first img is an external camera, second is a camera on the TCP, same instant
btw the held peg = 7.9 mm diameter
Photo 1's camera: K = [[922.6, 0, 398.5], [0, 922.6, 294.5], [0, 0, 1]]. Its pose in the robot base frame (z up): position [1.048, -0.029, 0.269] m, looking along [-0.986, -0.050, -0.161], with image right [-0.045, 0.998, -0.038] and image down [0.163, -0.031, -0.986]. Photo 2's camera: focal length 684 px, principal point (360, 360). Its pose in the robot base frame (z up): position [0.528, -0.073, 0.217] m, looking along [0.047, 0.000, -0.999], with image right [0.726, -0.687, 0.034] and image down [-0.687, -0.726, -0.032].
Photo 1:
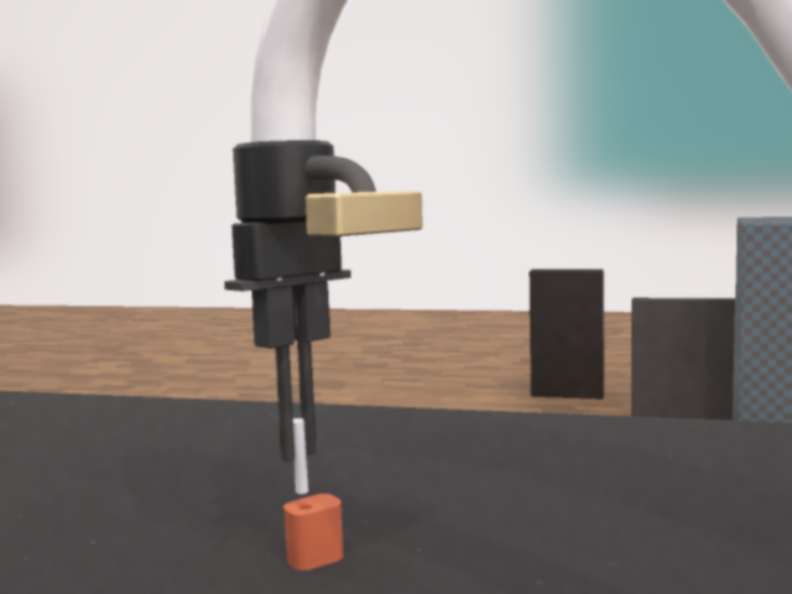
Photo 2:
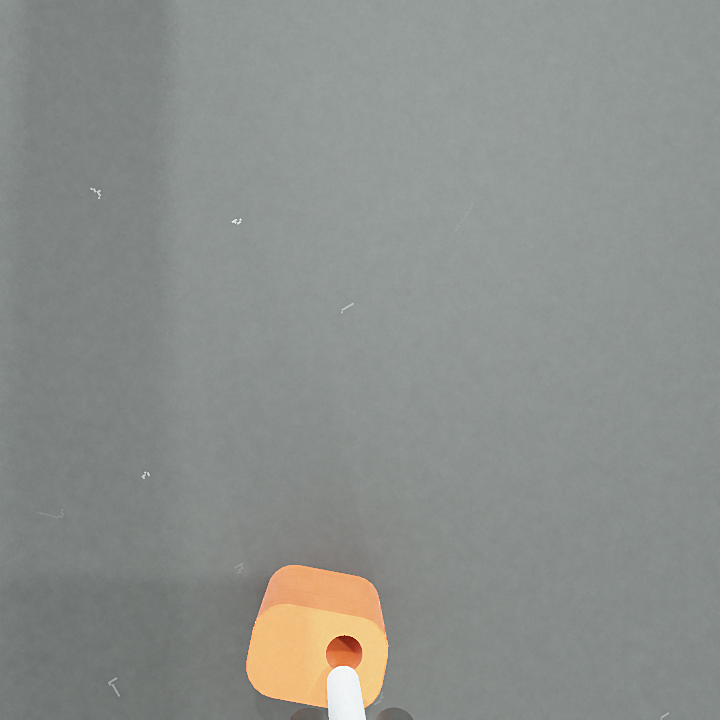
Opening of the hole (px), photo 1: (305, 507)
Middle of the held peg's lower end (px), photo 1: (301, 491)
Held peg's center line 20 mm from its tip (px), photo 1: (300, 462)
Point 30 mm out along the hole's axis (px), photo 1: (302, 463)
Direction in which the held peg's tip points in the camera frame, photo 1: [0.04, 0.98, 0.21]
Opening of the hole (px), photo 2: (344, 653)
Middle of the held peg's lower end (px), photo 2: (343, 682)
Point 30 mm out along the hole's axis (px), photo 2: (345, 709)
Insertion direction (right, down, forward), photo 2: [-0.03, 0.03, 1.00]
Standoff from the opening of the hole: 10 mm
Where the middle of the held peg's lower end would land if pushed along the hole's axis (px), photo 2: (342, 665)
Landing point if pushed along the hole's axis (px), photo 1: (302, 505)
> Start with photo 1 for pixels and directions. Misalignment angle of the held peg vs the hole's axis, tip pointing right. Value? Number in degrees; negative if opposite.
0
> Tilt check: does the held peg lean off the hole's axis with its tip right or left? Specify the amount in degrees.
0°
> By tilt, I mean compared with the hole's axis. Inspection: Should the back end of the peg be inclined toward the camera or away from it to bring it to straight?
The back end should be inclined 3° away from the camera.
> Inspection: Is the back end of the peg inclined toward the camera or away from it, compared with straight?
The back end is inclined 3° toward the camera.
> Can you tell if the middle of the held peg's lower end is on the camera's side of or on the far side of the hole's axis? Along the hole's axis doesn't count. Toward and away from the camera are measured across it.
Far side
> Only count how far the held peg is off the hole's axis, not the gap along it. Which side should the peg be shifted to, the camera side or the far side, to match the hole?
The camera side, 3 mm.
